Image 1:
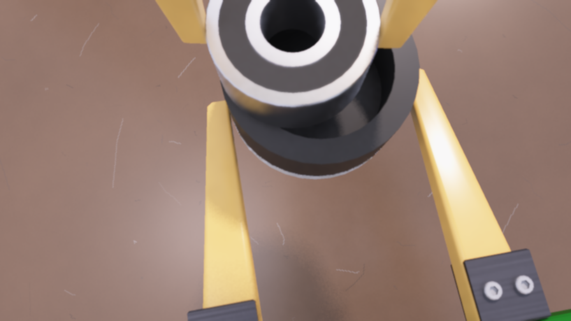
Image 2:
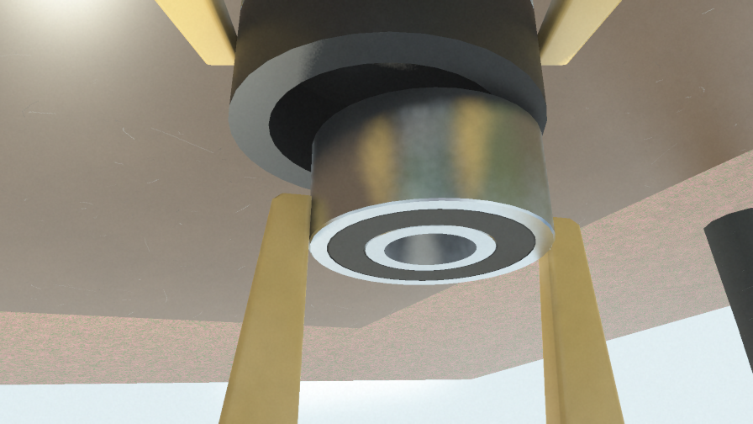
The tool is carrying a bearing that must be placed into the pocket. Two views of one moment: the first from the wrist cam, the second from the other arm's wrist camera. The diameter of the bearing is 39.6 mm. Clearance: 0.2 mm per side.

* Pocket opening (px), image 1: [319, 65]
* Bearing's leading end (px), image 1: [292, 55]
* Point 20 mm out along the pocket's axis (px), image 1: [326, 30]
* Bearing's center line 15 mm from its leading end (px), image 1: [292, 28]
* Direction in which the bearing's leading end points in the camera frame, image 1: [0.00, 0.20, 0.98]
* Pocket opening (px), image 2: [387, 135]
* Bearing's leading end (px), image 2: [425, 153]
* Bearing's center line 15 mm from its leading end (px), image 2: [429, 233]
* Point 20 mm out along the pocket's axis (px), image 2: [387, 245]
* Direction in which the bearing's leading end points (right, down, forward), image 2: [-0.01, -0.91, 0.40]
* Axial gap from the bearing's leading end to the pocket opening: 1.6 mm
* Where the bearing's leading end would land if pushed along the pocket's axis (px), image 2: [425, 145]
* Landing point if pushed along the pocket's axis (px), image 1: [292, 57]
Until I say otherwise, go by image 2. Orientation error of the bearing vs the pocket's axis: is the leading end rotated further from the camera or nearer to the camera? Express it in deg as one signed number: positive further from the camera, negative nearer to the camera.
-0.1
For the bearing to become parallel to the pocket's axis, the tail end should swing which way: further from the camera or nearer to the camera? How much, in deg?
Nearer, 0.1°
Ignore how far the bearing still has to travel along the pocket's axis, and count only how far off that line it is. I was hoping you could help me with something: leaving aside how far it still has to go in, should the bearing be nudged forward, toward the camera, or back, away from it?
forward
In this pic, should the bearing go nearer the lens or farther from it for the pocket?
Nearer
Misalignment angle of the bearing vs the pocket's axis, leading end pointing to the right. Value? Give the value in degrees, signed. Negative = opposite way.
-0.5
